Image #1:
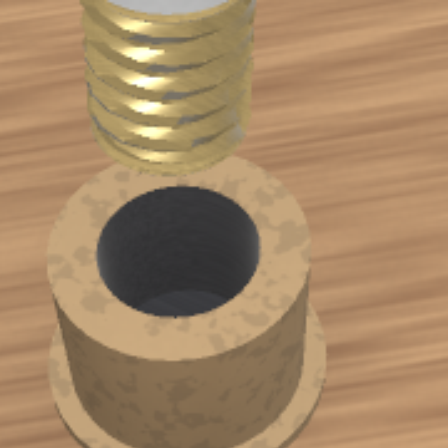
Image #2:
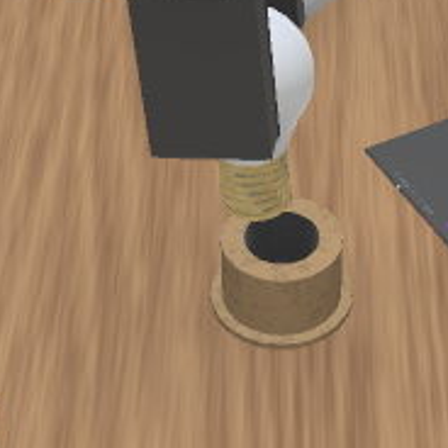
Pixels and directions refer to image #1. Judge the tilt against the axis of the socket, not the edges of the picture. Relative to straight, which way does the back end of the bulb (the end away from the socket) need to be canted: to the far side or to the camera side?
Camera side
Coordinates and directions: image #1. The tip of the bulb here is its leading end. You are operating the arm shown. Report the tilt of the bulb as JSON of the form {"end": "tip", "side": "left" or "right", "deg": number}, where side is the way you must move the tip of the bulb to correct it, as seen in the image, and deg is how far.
{"end": "tip", "side": "right", "deg": 4}
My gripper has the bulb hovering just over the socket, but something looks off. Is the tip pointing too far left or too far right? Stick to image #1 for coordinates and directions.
Too far left.
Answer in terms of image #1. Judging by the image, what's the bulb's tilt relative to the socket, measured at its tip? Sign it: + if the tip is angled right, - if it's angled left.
-4°
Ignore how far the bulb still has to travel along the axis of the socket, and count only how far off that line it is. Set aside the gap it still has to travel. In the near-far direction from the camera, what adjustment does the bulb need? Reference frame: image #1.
Move it nearer the camera.
